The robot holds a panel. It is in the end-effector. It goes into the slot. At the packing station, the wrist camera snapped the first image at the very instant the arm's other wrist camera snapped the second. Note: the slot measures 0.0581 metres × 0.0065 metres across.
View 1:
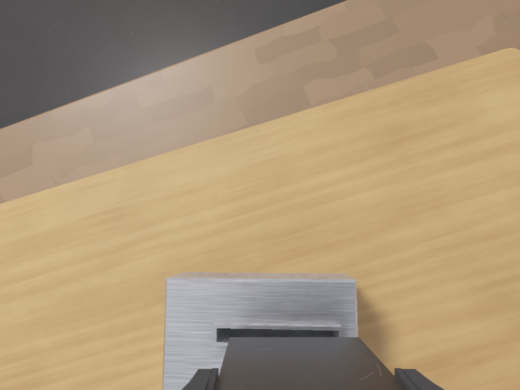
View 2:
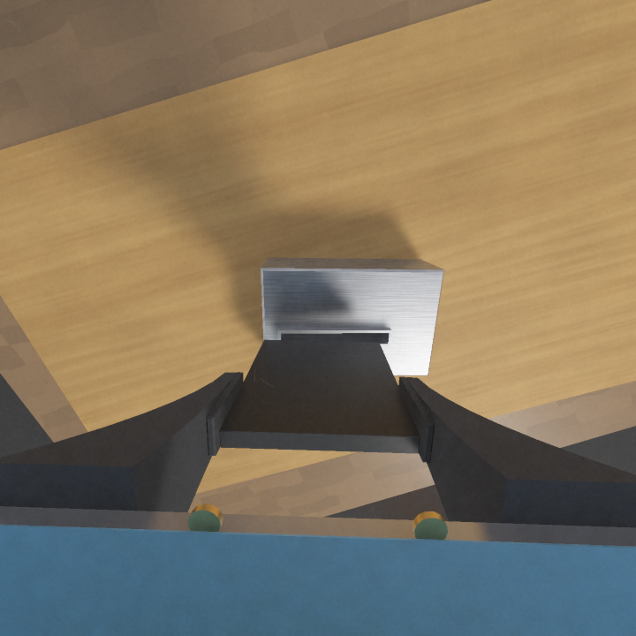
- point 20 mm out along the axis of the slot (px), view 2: (339, 355)
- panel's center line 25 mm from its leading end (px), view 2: (321, 369)
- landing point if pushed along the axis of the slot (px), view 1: (294, 337)
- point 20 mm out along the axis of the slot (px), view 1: (275, 348)
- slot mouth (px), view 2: (335, 338)
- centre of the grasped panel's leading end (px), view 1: (294, 343)
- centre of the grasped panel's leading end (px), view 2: (321, 346)

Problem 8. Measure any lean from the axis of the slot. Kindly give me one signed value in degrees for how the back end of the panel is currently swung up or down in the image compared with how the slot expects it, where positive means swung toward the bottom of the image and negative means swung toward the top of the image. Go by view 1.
+2°

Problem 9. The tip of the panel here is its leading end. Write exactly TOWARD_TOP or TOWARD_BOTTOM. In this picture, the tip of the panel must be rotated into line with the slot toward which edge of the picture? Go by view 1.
TOWARD_BOTTOM
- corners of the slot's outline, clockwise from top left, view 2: (280, 333), (389, 333), (388, 344), (280, 344)

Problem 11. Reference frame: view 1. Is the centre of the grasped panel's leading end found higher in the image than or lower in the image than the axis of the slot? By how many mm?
0.4 mm lower
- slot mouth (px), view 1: (276, 336)
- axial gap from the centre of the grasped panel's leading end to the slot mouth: 10.6 mm
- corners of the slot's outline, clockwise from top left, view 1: (216, 328), (338, 330), (339, 344), (216, 342)
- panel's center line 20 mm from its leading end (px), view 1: (299, 359)

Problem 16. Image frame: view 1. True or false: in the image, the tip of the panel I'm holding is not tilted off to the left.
False

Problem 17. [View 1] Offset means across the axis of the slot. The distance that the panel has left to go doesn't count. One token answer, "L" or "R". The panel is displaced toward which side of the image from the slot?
R

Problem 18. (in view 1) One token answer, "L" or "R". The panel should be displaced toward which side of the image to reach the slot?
L
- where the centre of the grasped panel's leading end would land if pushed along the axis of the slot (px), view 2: (320, 338)
